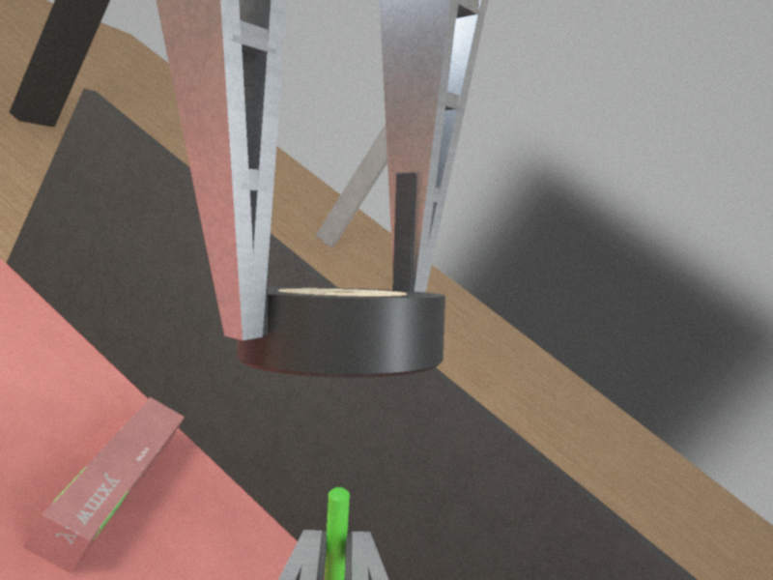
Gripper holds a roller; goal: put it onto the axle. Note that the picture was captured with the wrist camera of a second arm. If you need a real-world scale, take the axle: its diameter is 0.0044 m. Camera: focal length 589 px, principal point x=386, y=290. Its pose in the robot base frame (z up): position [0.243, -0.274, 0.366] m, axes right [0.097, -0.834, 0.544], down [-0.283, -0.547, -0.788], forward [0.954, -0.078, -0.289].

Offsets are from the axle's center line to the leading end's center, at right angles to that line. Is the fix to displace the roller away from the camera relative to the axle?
Yes
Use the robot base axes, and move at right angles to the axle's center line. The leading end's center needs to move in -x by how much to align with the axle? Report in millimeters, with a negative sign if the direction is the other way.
-1
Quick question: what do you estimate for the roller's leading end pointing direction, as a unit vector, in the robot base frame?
[-0.25, -0.52, -0.82]
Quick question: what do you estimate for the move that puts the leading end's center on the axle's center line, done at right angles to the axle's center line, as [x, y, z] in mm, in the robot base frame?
[0.9, -0.8, 0.4]
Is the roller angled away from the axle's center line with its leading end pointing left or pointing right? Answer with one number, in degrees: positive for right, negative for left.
1
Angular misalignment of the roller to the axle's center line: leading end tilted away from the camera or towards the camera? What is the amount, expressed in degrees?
15° towards
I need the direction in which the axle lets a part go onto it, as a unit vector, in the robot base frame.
[0.00, -0.49, -0.87]
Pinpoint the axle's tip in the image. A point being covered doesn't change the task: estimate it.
x=339, y=491
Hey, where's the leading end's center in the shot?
x=341, y=359
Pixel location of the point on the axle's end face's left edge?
x=332, y=491
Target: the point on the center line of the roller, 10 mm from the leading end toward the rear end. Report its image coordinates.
x=342, y=308
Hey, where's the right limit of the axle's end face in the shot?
x=345, y=491
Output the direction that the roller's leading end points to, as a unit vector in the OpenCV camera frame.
[-0.03, 1.00, 0.04]
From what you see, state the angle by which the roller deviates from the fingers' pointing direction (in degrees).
5
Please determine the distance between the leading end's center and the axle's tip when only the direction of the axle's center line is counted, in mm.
31
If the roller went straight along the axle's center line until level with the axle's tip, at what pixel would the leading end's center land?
x=334, y=493
